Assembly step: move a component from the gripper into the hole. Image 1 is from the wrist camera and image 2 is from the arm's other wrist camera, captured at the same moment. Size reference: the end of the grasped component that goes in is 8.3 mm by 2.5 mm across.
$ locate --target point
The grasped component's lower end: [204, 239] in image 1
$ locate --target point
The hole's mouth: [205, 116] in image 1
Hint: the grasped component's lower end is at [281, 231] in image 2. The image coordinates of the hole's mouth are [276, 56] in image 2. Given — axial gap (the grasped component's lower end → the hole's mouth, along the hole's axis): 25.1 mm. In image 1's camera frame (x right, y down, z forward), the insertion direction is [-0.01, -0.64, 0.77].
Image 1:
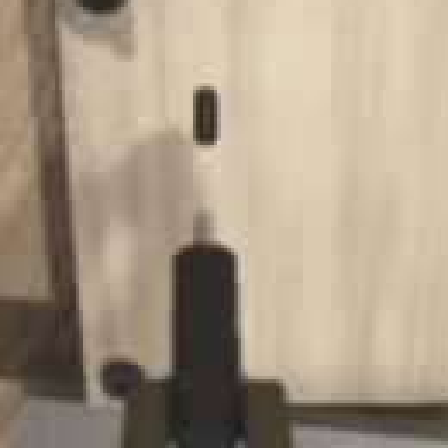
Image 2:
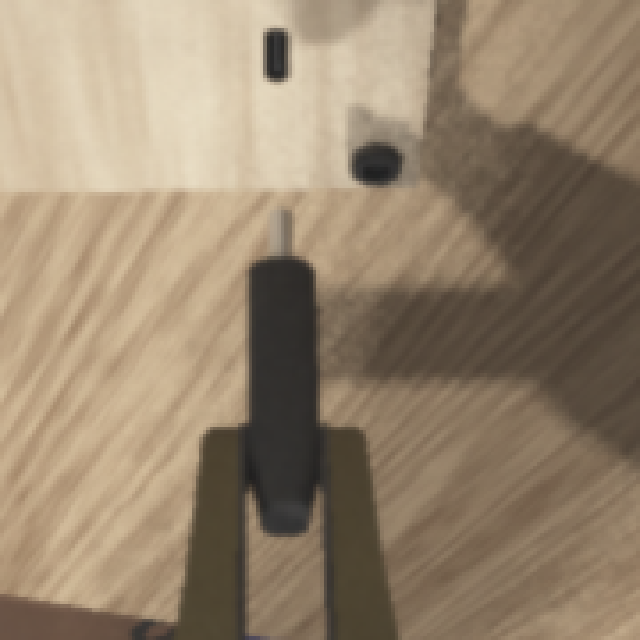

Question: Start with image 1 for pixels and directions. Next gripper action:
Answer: It's lined up and straight, so push it straight in.
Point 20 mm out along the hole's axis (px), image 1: [207, 211]
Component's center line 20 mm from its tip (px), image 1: [205, 358]
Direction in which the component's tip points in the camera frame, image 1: [-0.01, -0.64, 0.77]
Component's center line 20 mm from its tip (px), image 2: [283, 392]
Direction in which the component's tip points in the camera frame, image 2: [-0.02, -0.83, 0.55]
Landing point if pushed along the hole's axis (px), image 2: [279, 55]
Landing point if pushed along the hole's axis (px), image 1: [203, 116]
